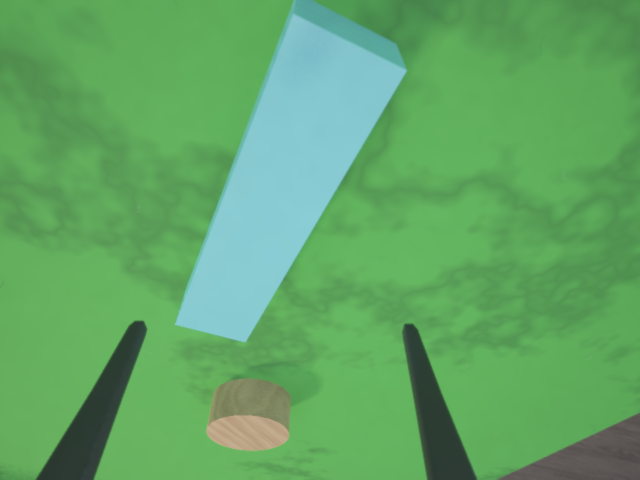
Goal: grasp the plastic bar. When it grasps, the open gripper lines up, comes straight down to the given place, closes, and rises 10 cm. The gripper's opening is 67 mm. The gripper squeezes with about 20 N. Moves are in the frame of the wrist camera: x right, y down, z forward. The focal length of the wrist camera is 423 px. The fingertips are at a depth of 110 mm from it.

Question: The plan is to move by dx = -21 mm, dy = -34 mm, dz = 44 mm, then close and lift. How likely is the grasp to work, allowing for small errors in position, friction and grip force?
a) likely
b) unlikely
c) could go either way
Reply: a

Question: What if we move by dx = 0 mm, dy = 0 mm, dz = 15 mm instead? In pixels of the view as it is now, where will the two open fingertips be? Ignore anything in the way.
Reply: (167, 314) and (392, 317)

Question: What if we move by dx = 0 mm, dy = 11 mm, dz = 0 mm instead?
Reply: (145, 369) and (402, 372)

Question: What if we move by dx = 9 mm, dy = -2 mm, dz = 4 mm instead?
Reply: (182, 314) and (431, 317)

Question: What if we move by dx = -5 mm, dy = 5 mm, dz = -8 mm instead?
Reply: (112, 354) and (390, 357)

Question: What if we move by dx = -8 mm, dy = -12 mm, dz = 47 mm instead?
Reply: (176, 267) and (356, 269)

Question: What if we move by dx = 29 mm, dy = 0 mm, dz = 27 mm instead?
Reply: (268, 308) and (474, 310)
